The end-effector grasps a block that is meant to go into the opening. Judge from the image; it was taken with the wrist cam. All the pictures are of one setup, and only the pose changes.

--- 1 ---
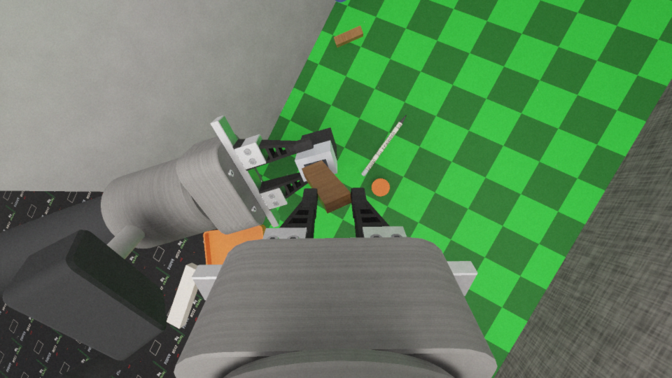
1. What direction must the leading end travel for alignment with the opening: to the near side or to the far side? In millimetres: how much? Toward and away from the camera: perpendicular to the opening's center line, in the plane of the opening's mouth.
1.9 mm to the far side

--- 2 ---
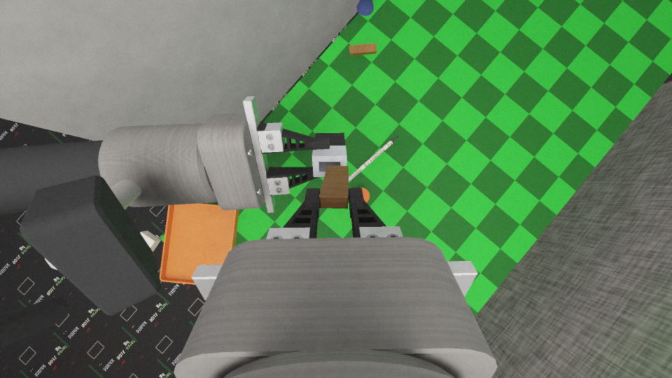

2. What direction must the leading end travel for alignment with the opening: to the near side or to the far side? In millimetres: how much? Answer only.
5.9 mm to the far side

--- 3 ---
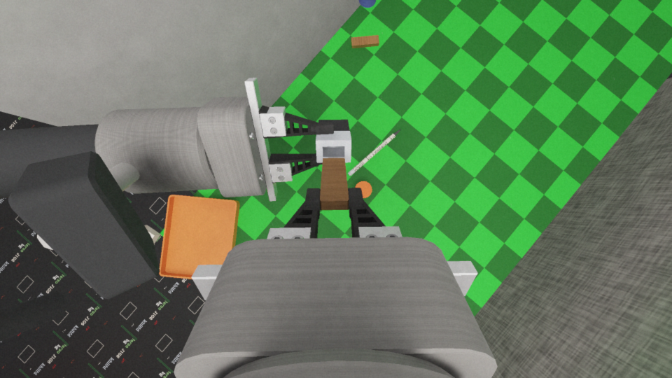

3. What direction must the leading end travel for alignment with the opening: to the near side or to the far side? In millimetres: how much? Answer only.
0.0 mm

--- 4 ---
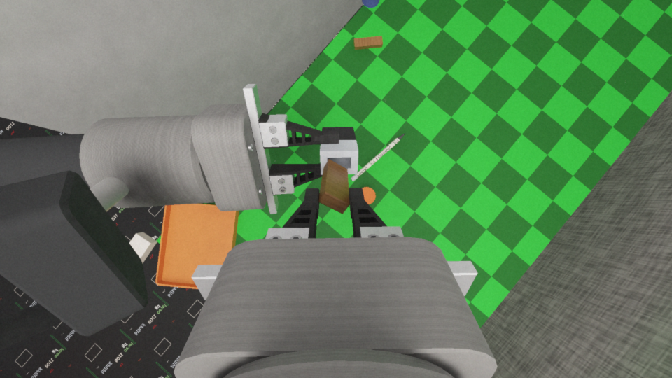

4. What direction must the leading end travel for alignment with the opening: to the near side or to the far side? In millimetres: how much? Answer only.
3.2 mm to the near side

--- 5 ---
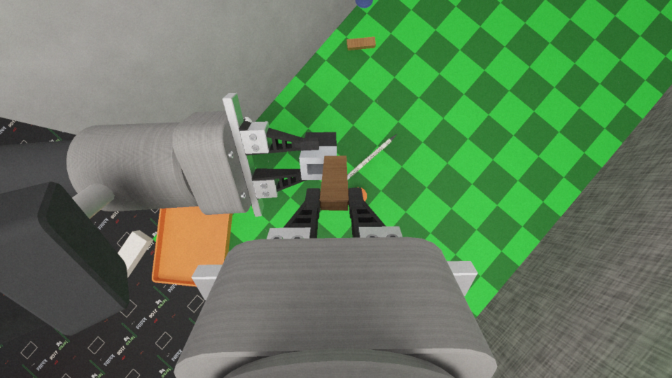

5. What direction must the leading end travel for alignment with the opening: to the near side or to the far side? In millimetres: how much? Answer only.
10.2 mm to the far side

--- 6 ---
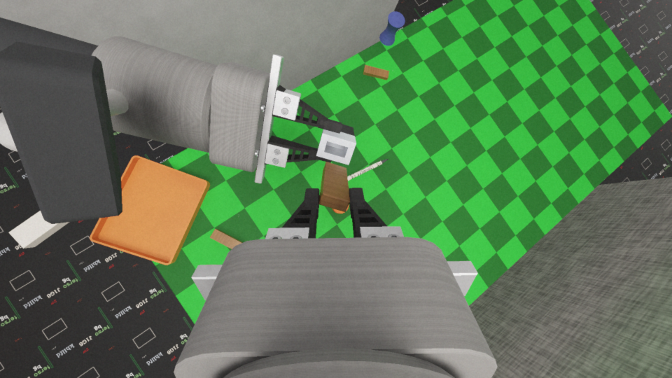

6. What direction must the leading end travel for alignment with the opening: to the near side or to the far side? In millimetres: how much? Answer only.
7.6 mm to the near side

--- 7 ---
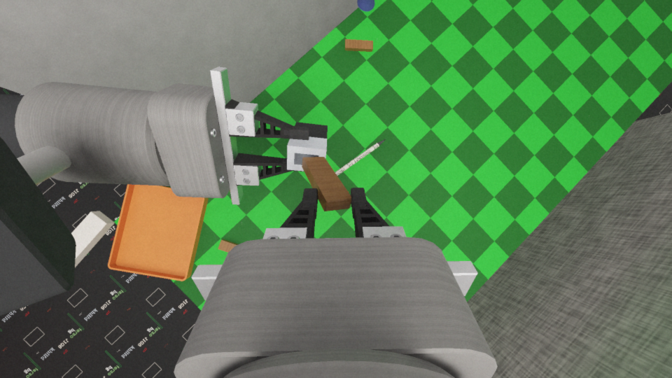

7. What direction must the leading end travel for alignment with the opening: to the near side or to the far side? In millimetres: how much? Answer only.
1.3 mm to the far side

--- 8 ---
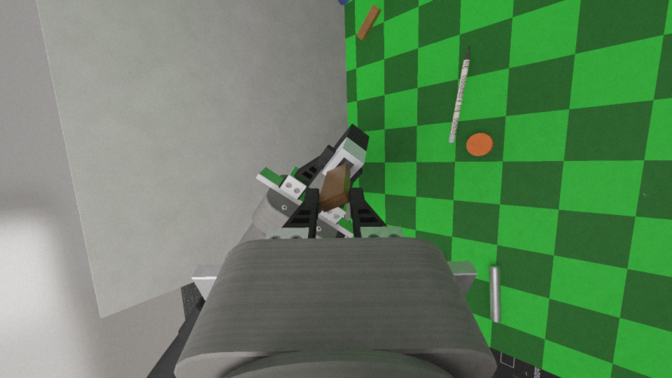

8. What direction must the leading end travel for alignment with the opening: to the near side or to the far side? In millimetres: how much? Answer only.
1.9 mm to the near side
